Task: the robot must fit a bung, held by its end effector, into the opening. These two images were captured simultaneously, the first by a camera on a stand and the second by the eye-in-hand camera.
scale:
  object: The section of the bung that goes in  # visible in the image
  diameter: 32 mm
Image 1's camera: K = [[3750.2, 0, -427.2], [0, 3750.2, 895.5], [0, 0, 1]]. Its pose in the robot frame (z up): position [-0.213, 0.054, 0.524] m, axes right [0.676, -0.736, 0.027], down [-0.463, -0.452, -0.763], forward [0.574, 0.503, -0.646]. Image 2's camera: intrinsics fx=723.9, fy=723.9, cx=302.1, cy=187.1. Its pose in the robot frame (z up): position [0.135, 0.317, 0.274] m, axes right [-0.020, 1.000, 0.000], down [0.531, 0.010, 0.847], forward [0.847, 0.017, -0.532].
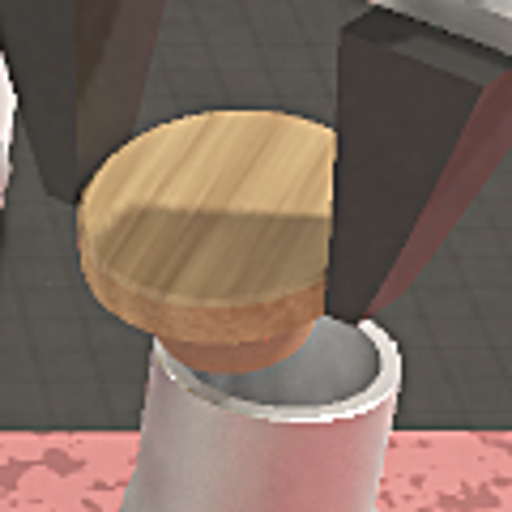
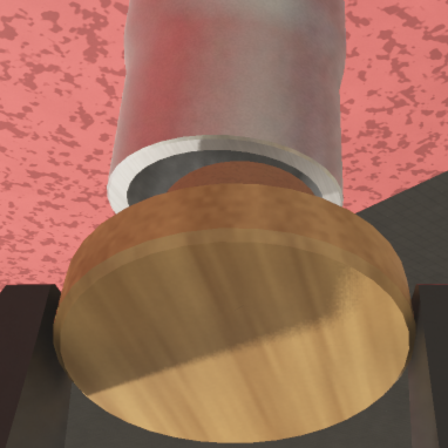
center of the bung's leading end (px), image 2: (240, 223)
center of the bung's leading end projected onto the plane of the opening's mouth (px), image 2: (243, 175)
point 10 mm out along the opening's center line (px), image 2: (222, 260)
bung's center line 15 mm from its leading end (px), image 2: (239, 303)
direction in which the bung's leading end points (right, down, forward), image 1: [0.18, 0.64, 0.75]
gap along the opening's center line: 8.4 mm
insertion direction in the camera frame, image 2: [0.00, -0.85, 0.53]
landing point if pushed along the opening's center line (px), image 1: (226, 366)
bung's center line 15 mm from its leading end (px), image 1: (229, 245)
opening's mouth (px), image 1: (278, 351)
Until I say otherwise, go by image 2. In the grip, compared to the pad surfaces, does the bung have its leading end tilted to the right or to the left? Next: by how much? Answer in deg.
left, 2.6 degrees
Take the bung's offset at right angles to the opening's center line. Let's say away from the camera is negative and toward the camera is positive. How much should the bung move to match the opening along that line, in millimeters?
-9.5 mm
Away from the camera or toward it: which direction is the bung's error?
Toward the camera.
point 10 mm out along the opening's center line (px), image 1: (287, 296)
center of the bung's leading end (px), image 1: (234, 320)
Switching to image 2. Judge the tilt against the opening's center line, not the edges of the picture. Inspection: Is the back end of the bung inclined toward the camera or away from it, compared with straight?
The back end is inclined 15.1° toward the camera.
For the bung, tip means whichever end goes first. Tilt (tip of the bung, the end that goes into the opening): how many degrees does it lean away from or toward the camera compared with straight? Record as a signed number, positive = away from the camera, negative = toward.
15.1°
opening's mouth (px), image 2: (226, 206)
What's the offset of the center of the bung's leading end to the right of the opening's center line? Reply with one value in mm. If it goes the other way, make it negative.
2.4
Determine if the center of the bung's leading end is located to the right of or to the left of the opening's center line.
right
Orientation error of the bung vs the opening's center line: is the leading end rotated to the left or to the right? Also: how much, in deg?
left, 1.0 degrees
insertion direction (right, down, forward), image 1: [-0.03, 0.76, 0.65]
